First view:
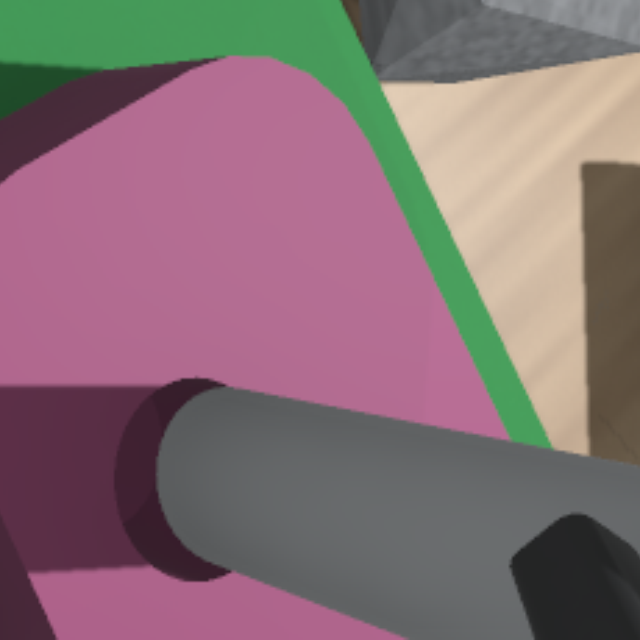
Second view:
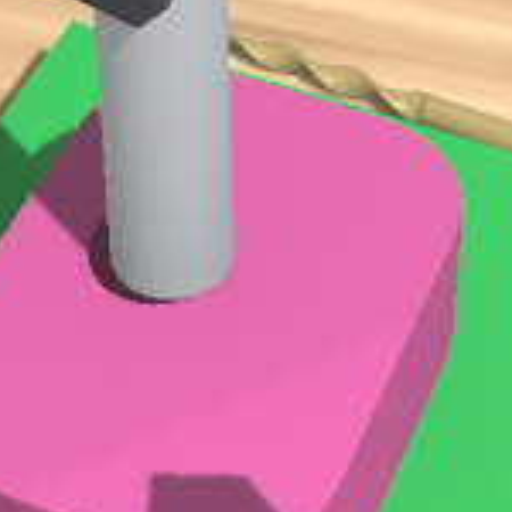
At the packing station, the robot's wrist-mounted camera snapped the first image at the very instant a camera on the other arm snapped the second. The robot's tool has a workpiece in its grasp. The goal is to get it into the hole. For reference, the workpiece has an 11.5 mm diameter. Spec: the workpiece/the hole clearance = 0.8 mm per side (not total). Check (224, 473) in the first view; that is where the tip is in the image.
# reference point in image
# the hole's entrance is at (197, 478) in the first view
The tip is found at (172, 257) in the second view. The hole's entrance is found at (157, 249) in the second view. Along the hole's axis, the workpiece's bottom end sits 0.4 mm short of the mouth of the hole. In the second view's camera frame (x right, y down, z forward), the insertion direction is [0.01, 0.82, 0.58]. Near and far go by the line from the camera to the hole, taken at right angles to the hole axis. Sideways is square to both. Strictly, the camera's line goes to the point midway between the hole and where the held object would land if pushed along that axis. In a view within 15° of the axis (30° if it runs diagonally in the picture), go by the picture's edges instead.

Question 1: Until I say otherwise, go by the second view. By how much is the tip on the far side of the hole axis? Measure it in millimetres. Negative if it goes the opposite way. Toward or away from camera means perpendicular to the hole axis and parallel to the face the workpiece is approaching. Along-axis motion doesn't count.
-1.4
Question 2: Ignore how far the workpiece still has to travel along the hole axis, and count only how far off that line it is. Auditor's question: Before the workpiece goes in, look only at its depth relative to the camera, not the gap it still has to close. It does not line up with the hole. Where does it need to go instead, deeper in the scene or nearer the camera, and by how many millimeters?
Deeper in the scene, 1.4 mm
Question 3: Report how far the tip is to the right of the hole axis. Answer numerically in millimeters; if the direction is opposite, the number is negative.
1.4
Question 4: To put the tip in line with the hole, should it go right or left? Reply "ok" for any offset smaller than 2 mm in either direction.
ok
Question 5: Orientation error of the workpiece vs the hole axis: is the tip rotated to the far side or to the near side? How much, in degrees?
Near side, 2 degrees
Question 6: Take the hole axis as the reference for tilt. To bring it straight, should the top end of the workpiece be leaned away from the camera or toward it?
Lean it 2 degrees toward the camera.
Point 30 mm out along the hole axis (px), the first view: (544, 590)
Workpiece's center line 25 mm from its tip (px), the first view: (489, 550)
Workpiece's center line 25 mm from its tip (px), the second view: (163, 53)
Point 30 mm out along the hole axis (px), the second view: (146, 11)
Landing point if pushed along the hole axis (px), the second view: (172, 260)
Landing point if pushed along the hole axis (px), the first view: (221, 472)
